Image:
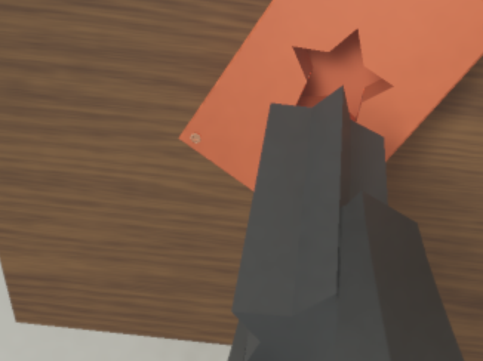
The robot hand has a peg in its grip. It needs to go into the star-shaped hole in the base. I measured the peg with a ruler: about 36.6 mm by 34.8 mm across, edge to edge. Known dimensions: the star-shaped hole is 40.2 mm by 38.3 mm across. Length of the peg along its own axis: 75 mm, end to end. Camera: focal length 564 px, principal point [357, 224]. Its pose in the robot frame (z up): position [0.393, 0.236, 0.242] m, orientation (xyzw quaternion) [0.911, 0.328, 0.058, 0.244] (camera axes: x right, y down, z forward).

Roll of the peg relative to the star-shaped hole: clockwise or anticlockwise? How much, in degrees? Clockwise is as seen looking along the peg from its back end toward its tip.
0.0°

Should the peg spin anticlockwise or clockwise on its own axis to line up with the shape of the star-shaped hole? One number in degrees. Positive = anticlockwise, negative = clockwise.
0.0

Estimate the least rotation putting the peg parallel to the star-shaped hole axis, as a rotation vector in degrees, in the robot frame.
[-11, -13, 0]

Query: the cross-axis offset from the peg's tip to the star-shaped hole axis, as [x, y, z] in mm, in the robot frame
[-2.5, 5.0, 0.0]

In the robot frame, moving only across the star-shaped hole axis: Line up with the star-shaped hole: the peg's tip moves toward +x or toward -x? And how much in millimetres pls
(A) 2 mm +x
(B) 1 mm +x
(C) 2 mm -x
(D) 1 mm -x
C

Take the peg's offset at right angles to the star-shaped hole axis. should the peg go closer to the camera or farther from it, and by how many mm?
closer to the camera, 6 mm

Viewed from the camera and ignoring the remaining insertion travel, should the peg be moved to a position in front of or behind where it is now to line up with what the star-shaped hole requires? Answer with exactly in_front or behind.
in_front

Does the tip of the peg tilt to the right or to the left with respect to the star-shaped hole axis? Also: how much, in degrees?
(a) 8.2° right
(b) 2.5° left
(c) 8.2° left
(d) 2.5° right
c

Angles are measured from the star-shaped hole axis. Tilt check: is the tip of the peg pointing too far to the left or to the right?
left

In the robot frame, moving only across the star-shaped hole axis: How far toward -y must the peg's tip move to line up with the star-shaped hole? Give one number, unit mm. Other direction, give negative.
-5

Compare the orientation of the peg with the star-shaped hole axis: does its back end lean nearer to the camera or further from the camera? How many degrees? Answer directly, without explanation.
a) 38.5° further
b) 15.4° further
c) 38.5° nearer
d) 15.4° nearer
b

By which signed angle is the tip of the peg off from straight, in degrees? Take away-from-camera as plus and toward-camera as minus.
-15.4°
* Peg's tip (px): [322, 134]
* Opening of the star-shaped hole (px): [337, 82]
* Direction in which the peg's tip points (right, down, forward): [0.00, -0.72, 0.69]
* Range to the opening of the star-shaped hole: 21.7 cm
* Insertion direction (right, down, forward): [0.05, -0.48, 0.87]
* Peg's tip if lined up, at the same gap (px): [326, 118]
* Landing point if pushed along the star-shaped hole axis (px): [334, 97]
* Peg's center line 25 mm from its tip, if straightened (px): [313, 166]
